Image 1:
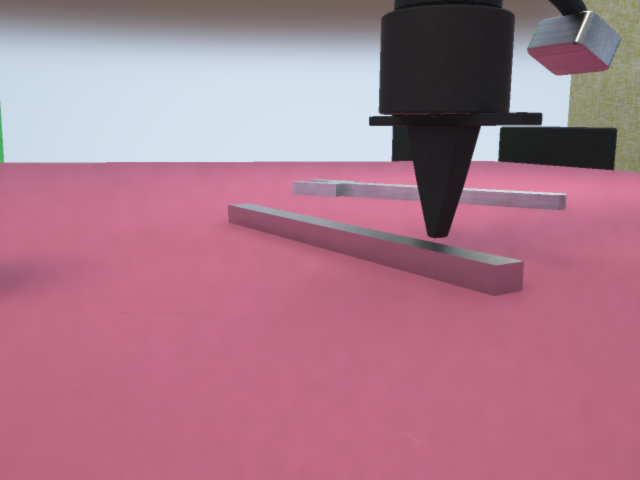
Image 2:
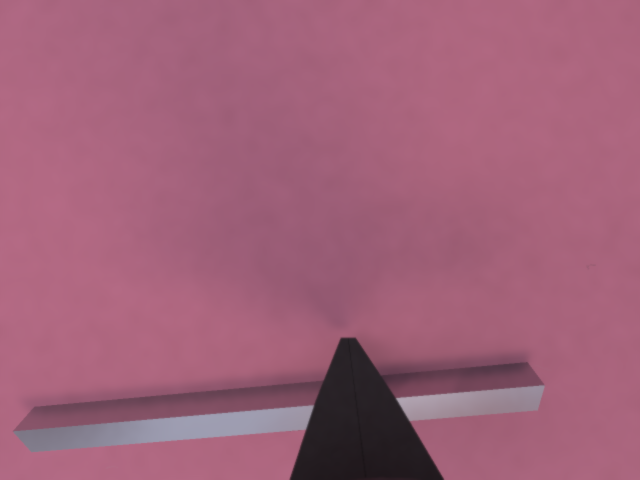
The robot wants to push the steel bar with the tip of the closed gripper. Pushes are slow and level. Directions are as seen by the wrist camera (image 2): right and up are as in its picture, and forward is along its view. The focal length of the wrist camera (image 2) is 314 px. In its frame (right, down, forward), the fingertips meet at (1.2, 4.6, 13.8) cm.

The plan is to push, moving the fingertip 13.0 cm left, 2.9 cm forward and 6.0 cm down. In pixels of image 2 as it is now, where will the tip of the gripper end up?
(99, 438)

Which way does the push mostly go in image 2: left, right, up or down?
left

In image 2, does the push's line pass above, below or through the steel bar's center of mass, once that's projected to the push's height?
Above it

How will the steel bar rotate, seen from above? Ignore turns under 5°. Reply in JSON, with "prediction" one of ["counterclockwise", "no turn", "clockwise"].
{"prediction": "counterclockwise"}

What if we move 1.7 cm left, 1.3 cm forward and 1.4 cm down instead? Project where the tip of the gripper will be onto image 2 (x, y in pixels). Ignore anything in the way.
(310, 364)
